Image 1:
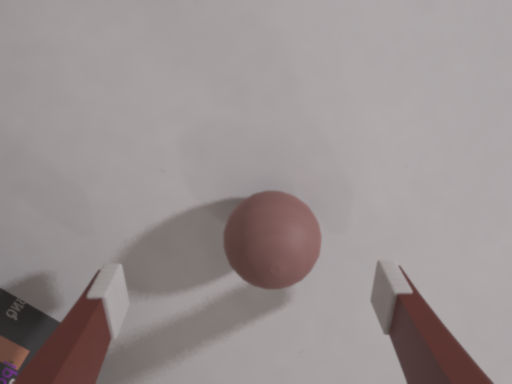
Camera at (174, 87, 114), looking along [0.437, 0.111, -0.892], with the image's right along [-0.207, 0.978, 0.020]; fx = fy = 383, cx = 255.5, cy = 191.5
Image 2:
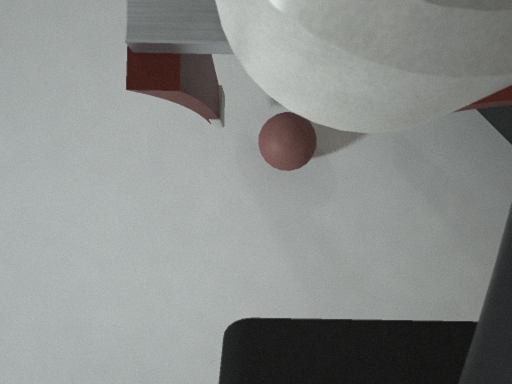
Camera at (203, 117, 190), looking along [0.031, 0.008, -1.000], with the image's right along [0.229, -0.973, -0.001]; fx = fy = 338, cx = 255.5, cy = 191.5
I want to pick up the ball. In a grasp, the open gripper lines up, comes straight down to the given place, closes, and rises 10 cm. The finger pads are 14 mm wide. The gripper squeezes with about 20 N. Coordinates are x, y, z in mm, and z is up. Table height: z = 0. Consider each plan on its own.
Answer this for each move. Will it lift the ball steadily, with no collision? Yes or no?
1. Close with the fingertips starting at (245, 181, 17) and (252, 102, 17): No
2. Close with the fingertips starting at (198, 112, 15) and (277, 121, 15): Yes
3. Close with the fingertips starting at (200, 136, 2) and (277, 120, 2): No
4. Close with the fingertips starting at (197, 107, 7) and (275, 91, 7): Yes
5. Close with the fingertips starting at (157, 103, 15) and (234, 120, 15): No
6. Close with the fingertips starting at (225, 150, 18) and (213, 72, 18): No
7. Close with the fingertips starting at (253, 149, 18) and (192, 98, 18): No
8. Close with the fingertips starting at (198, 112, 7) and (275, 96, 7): Yes
